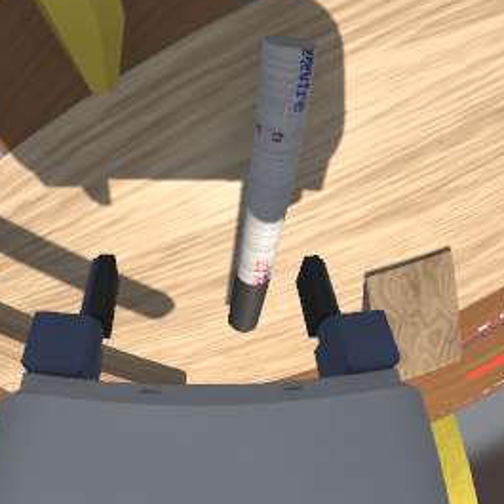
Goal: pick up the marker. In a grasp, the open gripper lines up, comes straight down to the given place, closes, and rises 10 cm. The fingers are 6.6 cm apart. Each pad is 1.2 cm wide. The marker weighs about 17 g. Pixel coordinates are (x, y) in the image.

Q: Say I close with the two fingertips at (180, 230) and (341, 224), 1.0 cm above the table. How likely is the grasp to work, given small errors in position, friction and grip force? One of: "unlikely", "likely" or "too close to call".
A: too close to call
